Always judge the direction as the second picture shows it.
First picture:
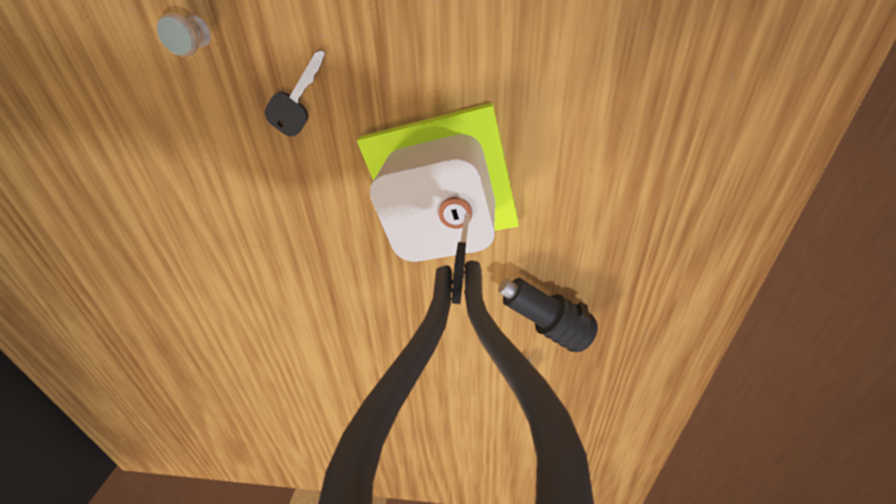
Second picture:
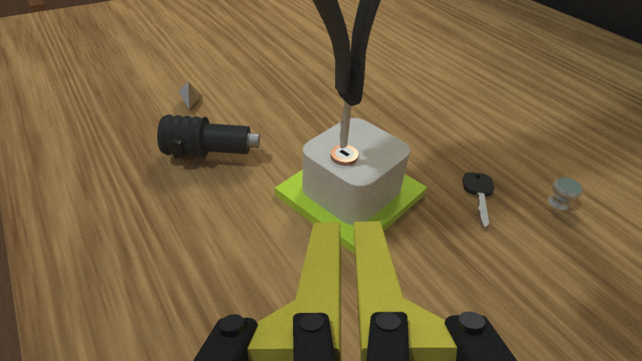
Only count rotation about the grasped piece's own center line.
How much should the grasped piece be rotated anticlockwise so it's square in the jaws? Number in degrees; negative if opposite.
18
